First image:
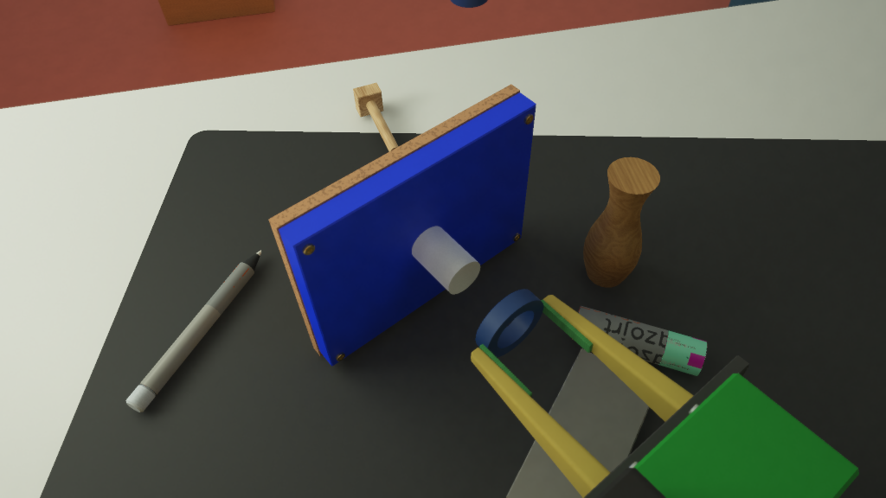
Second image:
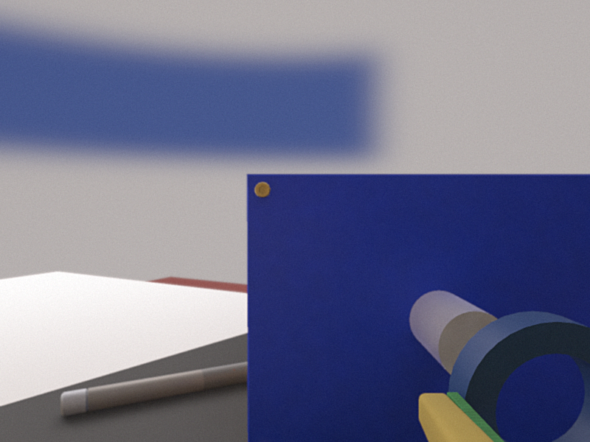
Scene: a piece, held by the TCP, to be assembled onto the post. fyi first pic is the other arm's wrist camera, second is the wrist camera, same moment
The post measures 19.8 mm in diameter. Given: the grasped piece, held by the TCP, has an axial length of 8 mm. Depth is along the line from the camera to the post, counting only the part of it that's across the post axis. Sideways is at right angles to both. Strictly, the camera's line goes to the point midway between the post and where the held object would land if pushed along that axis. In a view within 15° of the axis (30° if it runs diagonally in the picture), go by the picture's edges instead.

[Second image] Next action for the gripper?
It's lined up and straight, so push it straight on.
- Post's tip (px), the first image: [464, 278]
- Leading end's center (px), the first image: [503, 317]
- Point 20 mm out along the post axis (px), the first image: [492, 305]
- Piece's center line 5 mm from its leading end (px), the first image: [511, 325]
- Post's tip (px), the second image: [474, 347]
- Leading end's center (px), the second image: [530, 393]
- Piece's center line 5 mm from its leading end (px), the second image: [545, 404]
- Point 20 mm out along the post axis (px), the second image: [513, 377]
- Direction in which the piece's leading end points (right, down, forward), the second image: [0.00, -0.03, 1.00]
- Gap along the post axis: 28.0 mm
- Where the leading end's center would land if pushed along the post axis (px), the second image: [472, 347]
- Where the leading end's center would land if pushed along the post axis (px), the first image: [463, 278]
